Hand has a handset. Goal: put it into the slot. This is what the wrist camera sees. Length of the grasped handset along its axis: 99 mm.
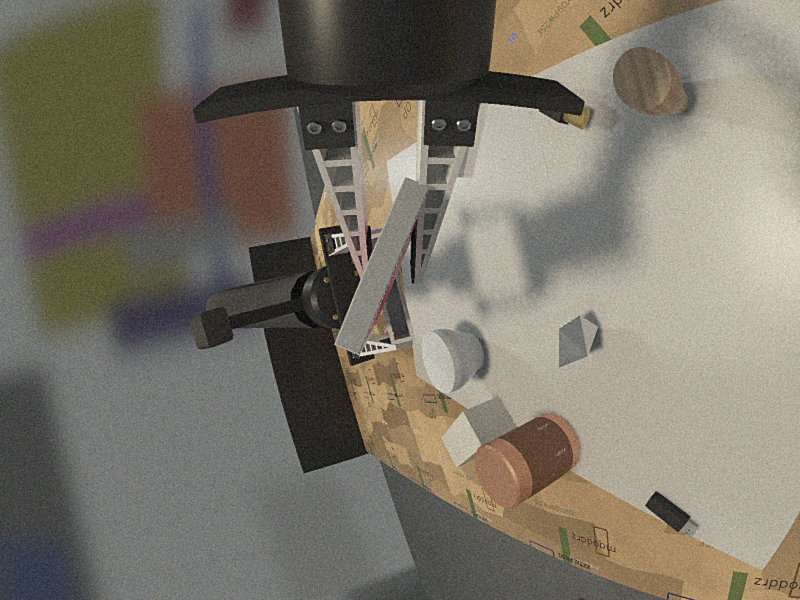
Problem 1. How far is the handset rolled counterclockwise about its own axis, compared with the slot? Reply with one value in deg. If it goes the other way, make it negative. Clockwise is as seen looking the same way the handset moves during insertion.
-37

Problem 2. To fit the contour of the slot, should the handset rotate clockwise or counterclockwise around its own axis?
counterclockwise
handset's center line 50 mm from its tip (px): [385, 273]

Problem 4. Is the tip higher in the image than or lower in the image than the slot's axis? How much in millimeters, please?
higher, 5.8 mm

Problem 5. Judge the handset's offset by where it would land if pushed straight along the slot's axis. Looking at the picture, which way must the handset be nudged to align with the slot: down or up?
Down

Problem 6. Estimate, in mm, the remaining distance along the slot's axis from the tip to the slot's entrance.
Hard to tell from nearly end-on: probably 0 to 7 mm. A side view would settle it.
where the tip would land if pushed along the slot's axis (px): [386, 278]
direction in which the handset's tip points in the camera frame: [-0.02, -0.01, 1.00]
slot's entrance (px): [389, 287]
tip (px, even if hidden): [386, 278]

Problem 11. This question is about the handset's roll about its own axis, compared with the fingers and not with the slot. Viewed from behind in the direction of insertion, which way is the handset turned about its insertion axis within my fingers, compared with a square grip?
Clockwise
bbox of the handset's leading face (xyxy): [360, 229, 412, 328]
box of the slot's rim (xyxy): [368, 235, 410, 340]
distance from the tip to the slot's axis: 6.0 mm
